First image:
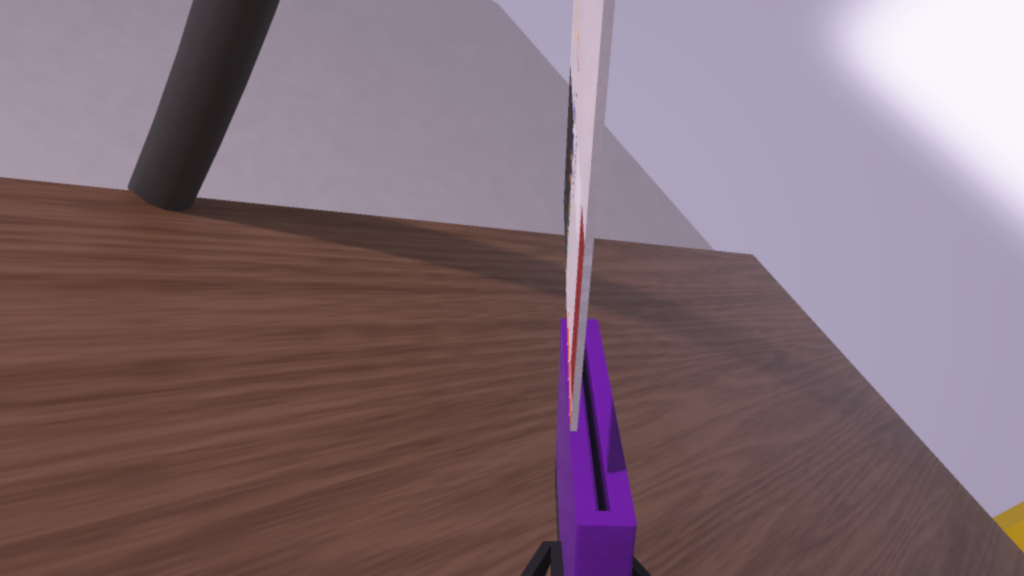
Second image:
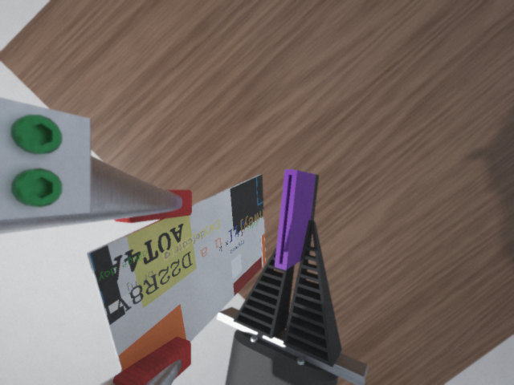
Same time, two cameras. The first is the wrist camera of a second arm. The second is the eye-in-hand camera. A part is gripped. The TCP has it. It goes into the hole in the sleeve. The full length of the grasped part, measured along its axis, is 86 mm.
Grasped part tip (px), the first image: (569, 295)
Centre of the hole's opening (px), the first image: (589, 397)
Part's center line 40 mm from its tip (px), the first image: (583, 55)
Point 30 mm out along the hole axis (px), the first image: (599, 235)
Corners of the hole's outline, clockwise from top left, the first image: (576, 327), (584, 327), (610, 505), (598, 504)
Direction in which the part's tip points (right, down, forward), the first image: [0.01, 0.75, 0.66]
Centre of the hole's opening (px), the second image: (285, 219)
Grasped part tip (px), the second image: (263, 221)
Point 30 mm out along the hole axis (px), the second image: (261, 224)
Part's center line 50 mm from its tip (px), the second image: (200, 269)
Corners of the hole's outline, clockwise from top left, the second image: (289, 176), (291, 176), (282, 262), (279, 262)
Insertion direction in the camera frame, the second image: [0.51, 0.01, 0.86]
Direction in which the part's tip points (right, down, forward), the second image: [0.52, -0.29, 0.80]
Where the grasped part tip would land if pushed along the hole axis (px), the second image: (279, 218)
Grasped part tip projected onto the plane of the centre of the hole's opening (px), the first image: (564, 397)

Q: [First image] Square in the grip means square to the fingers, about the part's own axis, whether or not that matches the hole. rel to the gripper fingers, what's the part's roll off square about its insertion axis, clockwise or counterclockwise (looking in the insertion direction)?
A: clockwise

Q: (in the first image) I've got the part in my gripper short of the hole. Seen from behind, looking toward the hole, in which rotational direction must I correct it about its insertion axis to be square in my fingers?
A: Counter-clockwise

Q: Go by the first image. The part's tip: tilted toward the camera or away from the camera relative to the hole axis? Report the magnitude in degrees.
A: Away, 17°

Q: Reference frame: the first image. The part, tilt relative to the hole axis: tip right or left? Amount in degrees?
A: Left, 1°

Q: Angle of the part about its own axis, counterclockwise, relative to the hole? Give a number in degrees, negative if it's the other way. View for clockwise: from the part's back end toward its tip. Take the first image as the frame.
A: -1
